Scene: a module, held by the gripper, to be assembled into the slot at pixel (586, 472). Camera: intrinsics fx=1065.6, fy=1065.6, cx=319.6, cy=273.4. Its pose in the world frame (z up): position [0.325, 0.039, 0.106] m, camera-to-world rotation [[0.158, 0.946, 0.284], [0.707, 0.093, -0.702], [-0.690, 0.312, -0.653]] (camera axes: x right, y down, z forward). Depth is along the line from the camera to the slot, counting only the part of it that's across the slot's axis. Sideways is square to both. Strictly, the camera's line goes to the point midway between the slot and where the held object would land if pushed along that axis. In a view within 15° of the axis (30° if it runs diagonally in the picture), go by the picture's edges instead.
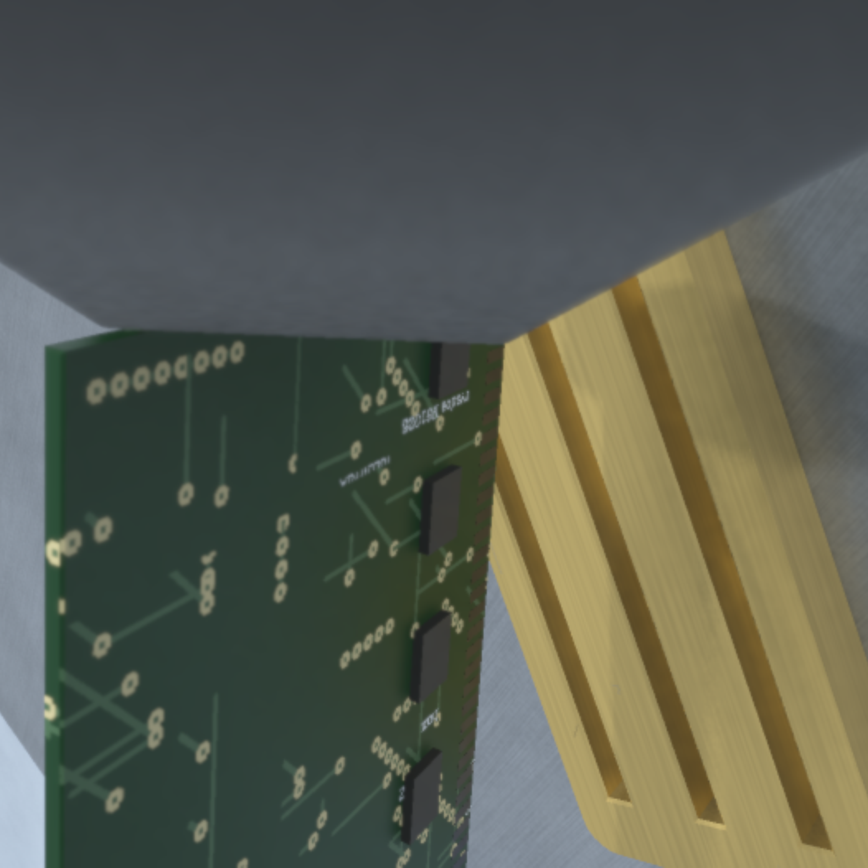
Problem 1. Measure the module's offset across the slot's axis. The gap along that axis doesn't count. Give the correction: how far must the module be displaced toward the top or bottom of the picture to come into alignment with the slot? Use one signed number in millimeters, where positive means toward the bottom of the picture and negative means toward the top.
-9.0 mm
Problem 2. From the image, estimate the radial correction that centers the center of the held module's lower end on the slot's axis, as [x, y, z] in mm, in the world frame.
[-10.5, -2.6, 0.0]
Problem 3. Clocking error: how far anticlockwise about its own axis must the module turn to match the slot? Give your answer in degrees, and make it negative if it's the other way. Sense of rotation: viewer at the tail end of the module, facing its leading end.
+20.2
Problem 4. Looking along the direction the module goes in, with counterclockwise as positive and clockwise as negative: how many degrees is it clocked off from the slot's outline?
-20.2°
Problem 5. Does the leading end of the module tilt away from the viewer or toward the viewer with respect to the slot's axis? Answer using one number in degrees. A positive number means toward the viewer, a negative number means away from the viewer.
-16.6
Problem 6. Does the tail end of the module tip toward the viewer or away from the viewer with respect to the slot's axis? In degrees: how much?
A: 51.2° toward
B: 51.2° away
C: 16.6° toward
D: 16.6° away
C
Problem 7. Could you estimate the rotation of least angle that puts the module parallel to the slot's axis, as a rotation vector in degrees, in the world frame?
[11, 12, 0]
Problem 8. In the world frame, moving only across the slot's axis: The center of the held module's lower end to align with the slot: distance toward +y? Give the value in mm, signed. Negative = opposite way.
-2.6
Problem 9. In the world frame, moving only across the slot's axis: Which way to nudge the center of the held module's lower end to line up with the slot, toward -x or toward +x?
-x
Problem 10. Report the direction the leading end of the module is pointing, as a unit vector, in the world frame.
[0.21, -0.19, -0.96]
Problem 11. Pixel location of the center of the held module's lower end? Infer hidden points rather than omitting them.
(472, 688)
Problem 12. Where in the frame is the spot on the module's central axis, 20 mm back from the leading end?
(371, 788)
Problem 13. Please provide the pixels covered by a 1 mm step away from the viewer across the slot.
6.2
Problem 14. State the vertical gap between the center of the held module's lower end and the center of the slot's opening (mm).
28.1
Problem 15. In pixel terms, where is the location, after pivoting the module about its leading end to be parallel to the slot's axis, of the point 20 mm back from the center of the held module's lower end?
(340, 814)
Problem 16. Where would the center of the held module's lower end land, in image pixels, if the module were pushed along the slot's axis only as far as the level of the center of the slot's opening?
(612, 555)
